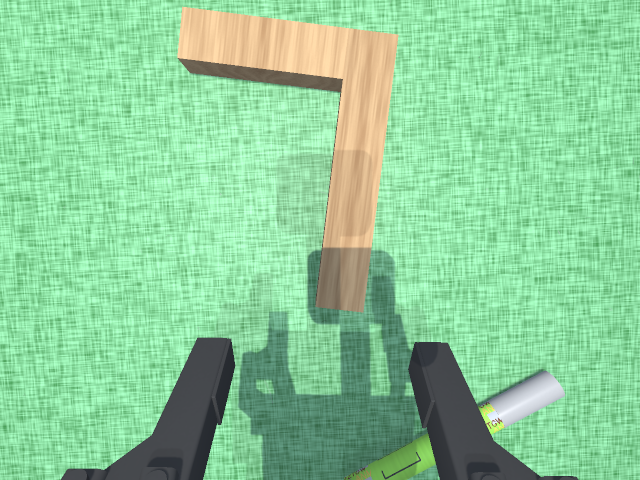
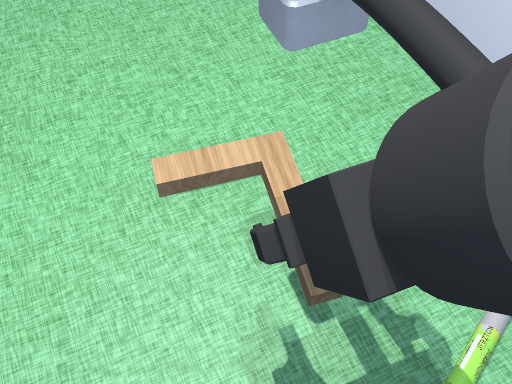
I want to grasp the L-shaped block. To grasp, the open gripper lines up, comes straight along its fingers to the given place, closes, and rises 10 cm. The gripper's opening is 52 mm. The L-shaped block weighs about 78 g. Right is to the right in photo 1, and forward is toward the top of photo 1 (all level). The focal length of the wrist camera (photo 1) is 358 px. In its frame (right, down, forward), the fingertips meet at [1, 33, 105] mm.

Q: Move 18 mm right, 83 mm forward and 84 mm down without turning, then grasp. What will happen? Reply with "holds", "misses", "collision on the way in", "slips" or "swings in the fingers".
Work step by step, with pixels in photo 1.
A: Open fingertips: [304, 134] and [405, 137]
Their height above the table: 32 mm
Way in: clear.
Between the pads: nothing. They close 10 mm short of it.
Answer: misses
